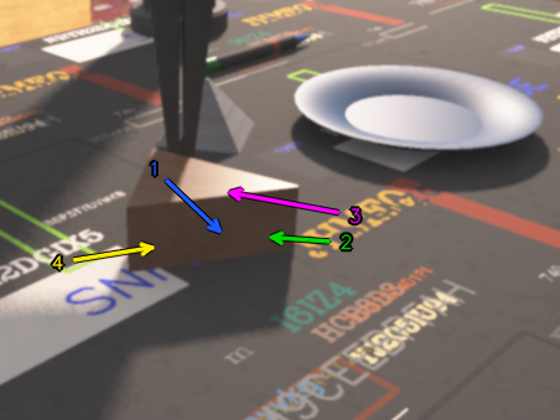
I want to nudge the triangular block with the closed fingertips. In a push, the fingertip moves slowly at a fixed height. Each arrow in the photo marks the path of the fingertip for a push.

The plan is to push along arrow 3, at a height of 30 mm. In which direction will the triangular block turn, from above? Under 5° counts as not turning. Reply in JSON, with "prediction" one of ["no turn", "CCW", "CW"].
{"prediction": "CCW"}
